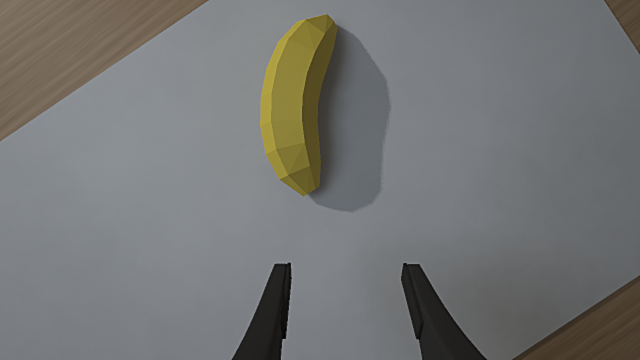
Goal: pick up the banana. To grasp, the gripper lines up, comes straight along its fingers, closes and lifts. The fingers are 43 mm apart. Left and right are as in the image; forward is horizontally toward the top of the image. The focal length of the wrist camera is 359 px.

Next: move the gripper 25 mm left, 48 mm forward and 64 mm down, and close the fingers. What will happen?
It's held firmly, and lifts cleanly.

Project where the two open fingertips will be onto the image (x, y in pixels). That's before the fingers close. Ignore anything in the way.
(256, 155) and (332, 155)

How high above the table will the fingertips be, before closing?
9 mm

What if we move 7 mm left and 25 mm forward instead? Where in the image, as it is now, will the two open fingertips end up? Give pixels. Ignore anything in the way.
(274, 206) and (384, 206)

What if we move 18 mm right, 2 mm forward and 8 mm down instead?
(336, 260) and (440, 261)

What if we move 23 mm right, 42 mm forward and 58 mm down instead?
(341, 166) and (419, 167)

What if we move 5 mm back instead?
(291, 283) and (401, 283)

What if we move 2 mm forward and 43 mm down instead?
(298, 245) and (382, 245)

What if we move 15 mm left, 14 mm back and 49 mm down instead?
(271, 273) and (353, 273)

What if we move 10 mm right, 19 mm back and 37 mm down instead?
(318, 289) and (405, 289)

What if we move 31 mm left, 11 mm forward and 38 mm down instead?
(235, 227) and (322, 227)
